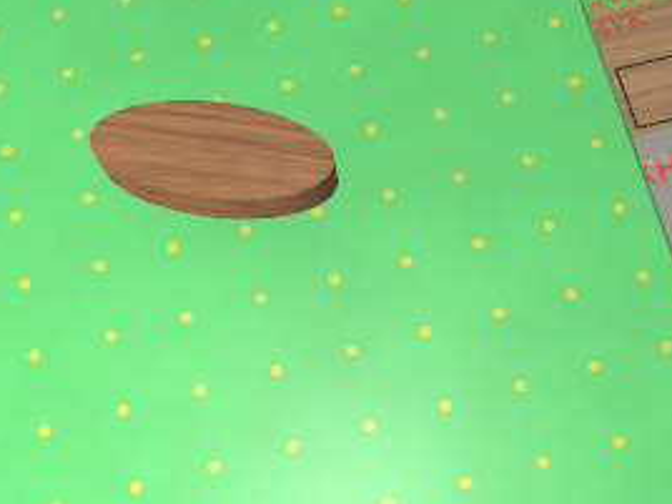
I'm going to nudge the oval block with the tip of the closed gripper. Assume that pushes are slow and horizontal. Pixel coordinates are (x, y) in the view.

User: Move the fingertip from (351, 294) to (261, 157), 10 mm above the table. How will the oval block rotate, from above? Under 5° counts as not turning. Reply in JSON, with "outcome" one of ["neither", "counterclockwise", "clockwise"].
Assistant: {"outcome": "counterclockwise"}

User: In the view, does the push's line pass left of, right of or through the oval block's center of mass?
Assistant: Right of it
